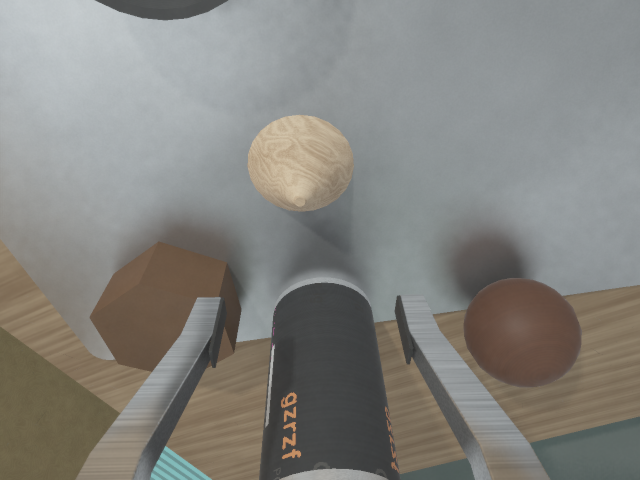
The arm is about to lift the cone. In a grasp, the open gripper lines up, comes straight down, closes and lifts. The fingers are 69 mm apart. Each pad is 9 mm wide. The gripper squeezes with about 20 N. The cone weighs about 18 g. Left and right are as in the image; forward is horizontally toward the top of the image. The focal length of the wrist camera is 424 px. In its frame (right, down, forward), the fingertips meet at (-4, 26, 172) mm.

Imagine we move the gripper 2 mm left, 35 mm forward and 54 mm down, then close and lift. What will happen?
It slips out as the fingers close.

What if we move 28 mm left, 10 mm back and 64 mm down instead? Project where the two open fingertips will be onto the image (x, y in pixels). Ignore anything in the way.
(193, 233) and (321, 232)

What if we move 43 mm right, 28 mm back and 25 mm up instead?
(334, 398) and (506, 394)
